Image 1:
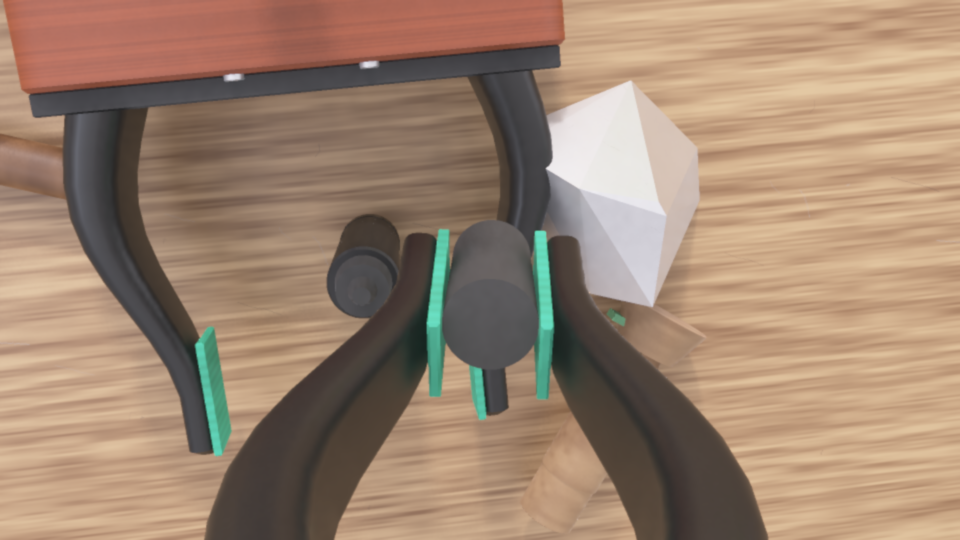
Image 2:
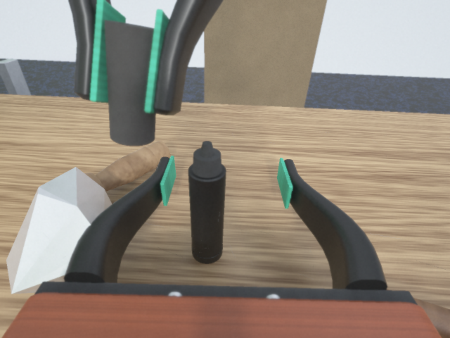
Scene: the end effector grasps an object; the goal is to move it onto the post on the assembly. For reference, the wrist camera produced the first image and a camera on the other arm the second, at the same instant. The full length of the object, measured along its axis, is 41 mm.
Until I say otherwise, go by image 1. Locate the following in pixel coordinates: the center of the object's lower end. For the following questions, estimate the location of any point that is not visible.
x=491, y=257
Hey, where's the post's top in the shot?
x=361, y=296
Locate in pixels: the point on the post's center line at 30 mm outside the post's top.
x=355, y=330
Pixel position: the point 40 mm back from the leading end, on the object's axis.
x=490, y=322
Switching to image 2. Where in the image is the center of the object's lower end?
x=133, y=137
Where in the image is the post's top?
x=207, y=143
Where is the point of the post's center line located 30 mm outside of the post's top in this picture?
x=207, y=73
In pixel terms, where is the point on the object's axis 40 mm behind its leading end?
x=132, y=29
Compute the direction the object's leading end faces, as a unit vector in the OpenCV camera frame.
[-0.16, 0.87, 0.47]
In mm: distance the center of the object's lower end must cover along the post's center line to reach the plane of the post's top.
4.7 mm
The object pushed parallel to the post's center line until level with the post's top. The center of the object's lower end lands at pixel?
x=134, y=147
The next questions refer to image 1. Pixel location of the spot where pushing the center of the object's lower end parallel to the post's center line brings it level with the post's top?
x=489, y=253
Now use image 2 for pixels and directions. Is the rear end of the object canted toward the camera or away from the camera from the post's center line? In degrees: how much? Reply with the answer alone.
Away, 4.3°
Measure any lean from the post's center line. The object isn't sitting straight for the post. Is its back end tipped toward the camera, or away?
Away
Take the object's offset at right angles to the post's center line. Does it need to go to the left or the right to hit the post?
right
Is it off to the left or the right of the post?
left
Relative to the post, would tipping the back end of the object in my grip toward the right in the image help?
No
